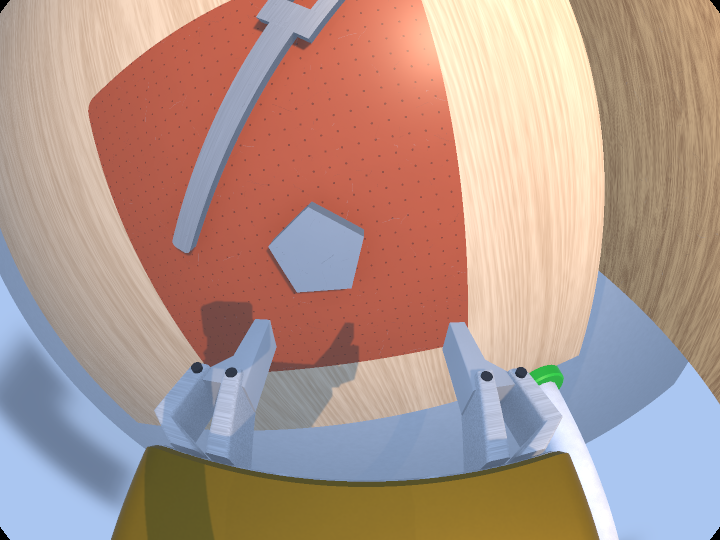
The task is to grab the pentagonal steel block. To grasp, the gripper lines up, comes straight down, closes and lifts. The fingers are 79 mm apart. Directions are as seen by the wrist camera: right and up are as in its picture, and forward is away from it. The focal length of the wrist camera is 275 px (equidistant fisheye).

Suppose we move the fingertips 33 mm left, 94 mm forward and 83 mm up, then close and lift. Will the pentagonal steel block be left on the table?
Yes.

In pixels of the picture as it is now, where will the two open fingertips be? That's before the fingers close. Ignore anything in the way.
(271, 205) and (367, 204)

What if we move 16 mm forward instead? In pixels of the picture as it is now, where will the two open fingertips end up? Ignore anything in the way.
(283, 327) and (436, 329)

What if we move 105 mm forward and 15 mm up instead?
(312, 287) and (407, 289)
